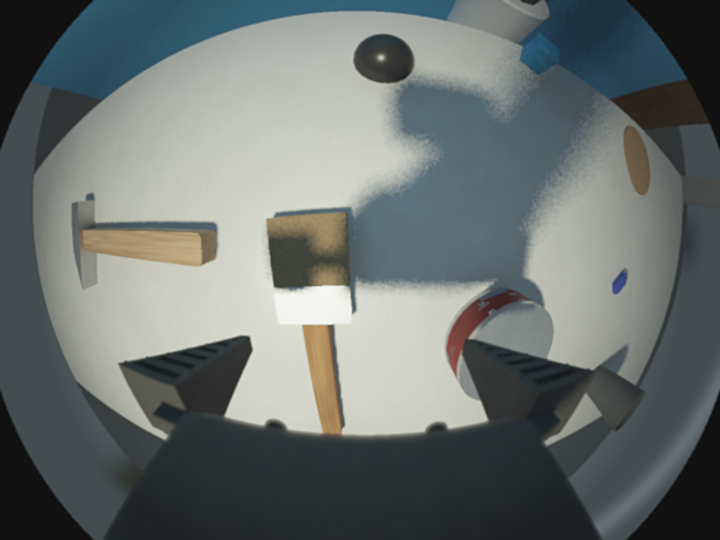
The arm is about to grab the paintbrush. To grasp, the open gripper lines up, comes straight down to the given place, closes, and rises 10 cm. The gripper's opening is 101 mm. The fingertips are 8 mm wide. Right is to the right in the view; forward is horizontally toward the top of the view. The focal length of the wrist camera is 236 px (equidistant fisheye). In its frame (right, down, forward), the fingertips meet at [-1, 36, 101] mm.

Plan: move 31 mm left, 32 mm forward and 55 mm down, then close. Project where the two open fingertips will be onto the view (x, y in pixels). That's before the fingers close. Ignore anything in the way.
[239, 256] and [389, 257]

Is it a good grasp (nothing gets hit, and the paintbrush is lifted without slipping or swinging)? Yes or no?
Yes

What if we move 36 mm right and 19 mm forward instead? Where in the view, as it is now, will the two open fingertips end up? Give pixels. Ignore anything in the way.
[323, 310] and [529, 307]
